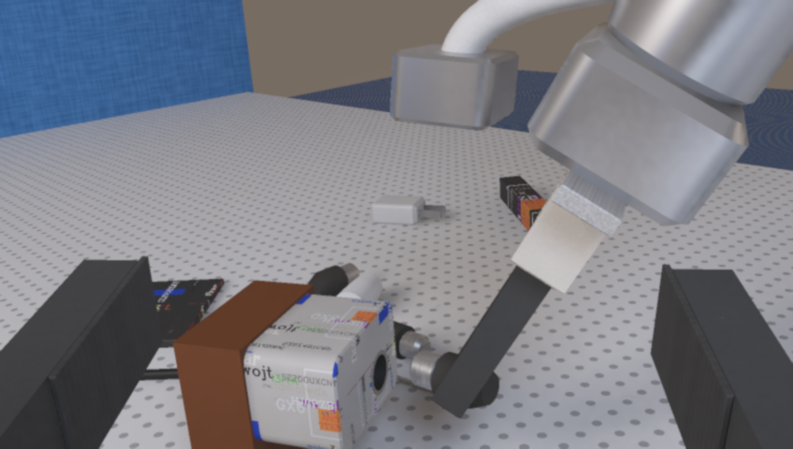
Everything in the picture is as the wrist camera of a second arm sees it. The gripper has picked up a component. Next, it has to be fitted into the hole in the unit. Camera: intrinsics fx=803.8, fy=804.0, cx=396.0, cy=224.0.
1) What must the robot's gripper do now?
Swing the component's tail end 9° toward the top of the picture and 16° further from the camera, pivoting on its leading end. Shift the component 4.1 mm toward the bottom of the picture and 2.7 mm further from the camera. Then slide it straight in.
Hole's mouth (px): (380,372)
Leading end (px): (417,366)
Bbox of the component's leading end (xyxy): [409, 354, 424, 378]
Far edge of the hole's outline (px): (386,373)
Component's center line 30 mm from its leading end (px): (479,385)
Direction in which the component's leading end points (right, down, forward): [-0.78, -0.14, 0.62]
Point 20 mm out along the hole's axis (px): (425,378)
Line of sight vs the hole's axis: 69°
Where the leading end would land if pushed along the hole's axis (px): (378,362)
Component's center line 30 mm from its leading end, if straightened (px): (489,375)
